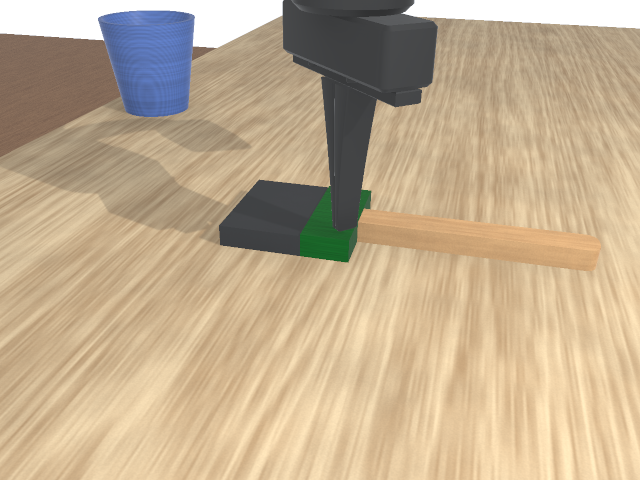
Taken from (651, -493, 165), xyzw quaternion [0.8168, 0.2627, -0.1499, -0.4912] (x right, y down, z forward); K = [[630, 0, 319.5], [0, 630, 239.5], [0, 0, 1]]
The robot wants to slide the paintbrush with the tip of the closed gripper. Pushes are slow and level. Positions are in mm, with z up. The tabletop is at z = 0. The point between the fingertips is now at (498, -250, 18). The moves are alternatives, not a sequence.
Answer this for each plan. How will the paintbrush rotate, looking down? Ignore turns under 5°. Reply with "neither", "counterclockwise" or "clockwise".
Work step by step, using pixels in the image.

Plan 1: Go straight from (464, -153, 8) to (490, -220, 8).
Center of mass: (359, 224)
Path: (381, 174) to (361, 221)
Looking along the push, its line passes 1 mm left of the center of mass.
That leaves almost no lever to turn it.
Answer: neither

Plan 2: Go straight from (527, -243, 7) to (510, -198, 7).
Center of mass: (359, 224)
Path: (401, 257) to (412, 216)
Looking along the push, its line passes 28 mm right of the center of mass.
Pushing on the right turns it counterclockwise.
Answer: counterclockwise

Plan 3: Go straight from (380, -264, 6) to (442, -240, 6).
Center of mass: (359, 224)
Path: (166, 201) to (272, 214)
The line of the push goes through the center of mass.
That leaves almost no lever to turn it.
Answer: neither

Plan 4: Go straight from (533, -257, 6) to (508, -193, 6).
Center of mass: (359, 224)
Path: (397, 274) to (413, 214)
Looking along the push, its line passes 28 mm right of the center of mass.
Pushing on the right turns it counterclockwise.
Answer: counterclockwise

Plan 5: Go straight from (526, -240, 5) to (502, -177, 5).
Center of mass: (359, 224)
Path: (401, 258) to (416, 204)
Looking along the push, its line passes 28 mm right of the center of mass.
Pushing on the right turns it counterclockwise.
Answer: counterclockwise

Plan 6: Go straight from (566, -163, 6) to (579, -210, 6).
Center of mass: (359, 224)
Path: (529, 224) to (523, 264)
Looking along the push, its line passes 90 mm left of the center of mass.
Pushing on the left turns it clockwise.
Answer: clockwise

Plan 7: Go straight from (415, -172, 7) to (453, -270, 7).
Center of mass: (359, 224)
Path: (305, 167) to (253, 238)
Looking along the push, its line passes 51 mm right of the center of mass.
Pushing on the right turns it counterclockwise.
Answer: counterclockwise

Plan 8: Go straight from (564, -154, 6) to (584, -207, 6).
Center of mass: (359, 224)
Path: (530, 217) to (535, 265)
Looking along the push, its line passes 94 mm left of the center of mass.
Pushing on the left turns it clockwise.
Answer: clockwise
